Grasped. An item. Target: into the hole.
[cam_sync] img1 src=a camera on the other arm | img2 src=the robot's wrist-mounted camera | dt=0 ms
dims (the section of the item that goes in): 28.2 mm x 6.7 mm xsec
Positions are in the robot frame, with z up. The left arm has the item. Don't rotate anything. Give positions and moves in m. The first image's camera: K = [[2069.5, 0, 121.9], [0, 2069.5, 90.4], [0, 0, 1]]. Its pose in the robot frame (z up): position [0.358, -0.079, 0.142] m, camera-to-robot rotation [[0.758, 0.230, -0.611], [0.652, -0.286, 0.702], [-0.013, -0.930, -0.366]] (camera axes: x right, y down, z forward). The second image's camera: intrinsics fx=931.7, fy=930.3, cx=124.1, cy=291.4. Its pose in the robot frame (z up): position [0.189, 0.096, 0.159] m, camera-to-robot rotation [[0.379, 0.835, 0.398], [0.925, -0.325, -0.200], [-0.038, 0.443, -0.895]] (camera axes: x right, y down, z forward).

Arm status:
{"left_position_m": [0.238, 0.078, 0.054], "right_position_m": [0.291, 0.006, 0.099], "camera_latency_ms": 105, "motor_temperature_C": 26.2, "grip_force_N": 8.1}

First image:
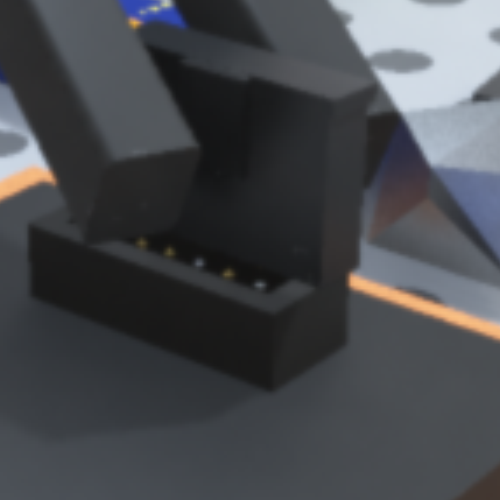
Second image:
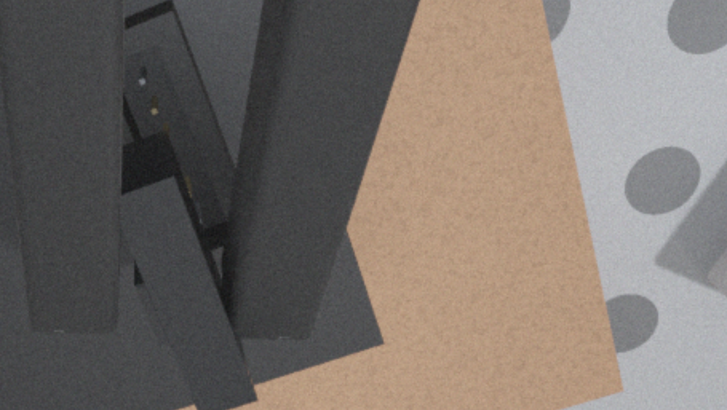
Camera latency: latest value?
105 ms
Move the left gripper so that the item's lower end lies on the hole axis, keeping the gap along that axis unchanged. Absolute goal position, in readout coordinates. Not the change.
[0.229, 0.081, 0.054]
